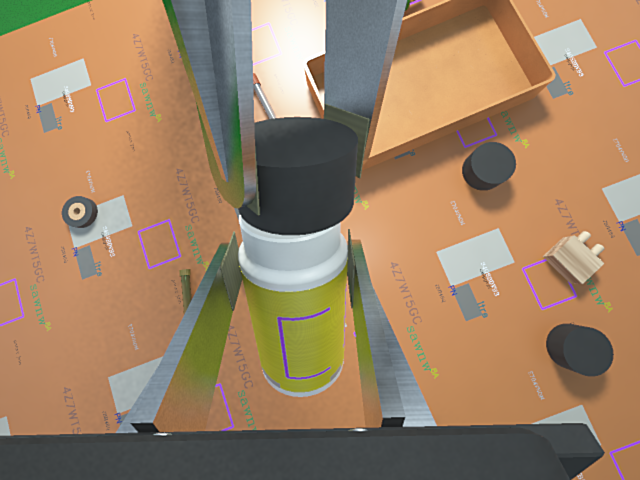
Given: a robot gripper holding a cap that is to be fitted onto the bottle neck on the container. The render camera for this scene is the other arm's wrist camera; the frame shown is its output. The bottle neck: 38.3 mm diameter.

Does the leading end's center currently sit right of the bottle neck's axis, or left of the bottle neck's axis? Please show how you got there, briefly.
Leading end at (296, 200), bottle neck at (290, 211)
Gap along the axis ≈ 4.4 mm
Pushed straight on, it lands at (297, 211)
Its miss has a component of 6.9 px right
Scale that way ≈ 2.65 px/mm
Offset = 6.9 / 2.65 = 2.6 mm
So: Right
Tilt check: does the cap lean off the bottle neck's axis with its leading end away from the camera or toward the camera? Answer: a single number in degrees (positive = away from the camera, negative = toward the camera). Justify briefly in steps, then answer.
Leading end at (296, 200)
20 mm back along its center line: (292, 148)
If it were straight, that would be at (292, 147)
The difference has a component of 1.4 px toward the camera
At about 1.0 px/mm, that's 1.4 / 1.0 = 1.4 mm
Its rear end leans asin(1.4 / 20) = 4° that way, so its leading end points away from the camera
So: 4
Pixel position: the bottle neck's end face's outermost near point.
(291, 238)
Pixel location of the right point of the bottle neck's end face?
(338, 208)
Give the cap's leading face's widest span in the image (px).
115 px
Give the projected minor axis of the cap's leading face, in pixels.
61 px
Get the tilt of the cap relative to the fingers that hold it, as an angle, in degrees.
5°
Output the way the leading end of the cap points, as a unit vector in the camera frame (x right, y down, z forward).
[0.01, 0.78, 0.63]
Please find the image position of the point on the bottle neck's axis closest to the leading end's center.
(289, 201)
